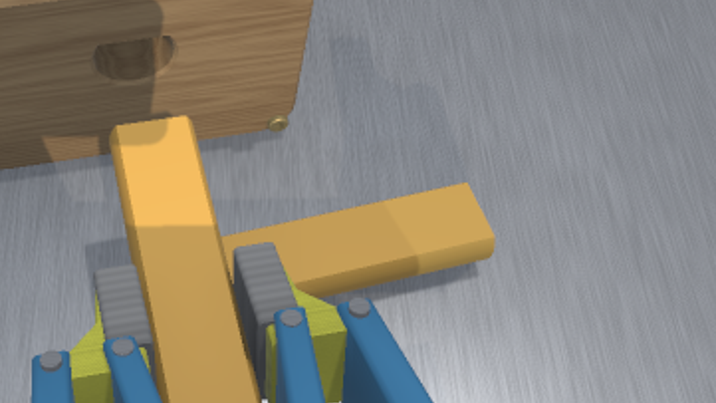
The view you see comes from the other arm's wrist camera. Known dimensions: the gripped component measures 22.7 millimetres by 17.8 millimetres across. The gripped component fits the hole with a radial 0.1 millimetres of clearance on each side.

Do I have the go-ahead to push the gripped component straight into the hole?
Yes. It's lined up and straight, so guide it straight in.
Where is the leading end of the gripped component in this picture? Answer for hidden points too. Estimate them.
(151, 135)
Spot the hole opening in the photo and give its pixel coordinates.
(134, 57)
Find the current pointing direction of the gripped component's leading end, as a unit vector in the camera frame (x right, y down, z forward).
[-0.18, -0.77, 0.61]
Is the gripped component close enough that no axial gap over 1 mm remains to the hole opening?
no
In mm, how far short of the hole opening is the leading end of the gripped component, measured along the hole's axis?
27 mm
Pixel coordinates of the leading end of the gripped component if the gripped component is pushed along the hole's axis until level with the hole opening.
(134, 58)
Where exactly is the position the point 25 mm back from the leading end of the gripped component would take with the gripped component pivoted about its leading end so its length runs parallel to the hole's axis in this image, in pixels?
(169, 215)
